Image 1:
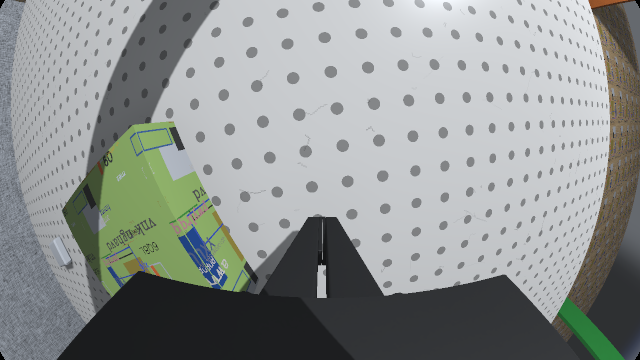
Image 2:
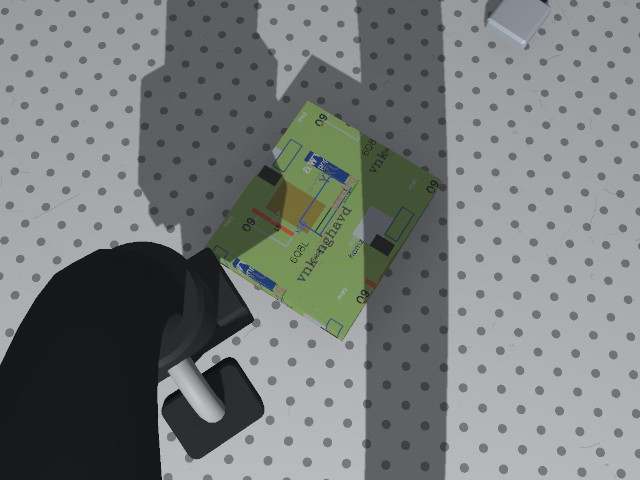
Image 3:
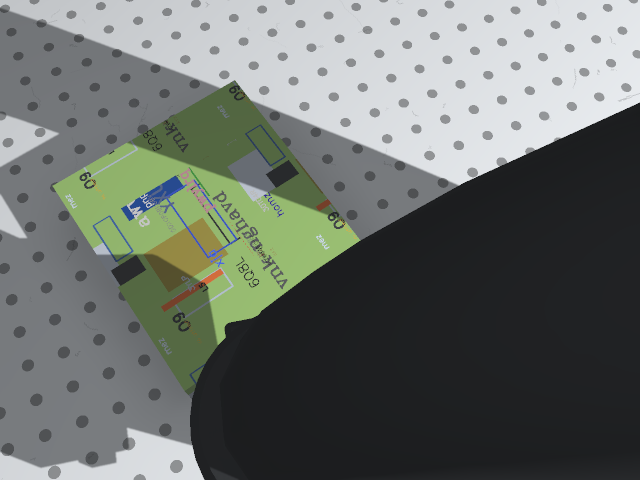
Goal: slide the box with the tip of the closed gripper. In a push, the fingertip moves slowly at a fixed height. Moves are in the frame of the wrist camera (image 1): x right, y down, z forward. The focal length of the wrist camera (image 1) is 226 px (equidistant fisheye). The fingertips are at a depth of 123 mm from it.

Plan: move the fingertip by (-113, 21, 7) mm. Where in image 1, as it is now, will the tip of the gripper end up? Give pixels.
(163, 242)

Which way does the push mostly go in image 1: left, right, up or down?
left

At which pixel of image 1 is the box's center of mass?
(139, 246)

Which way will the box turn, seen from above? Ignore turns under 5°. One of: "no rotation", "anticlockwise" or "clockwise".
no rotation
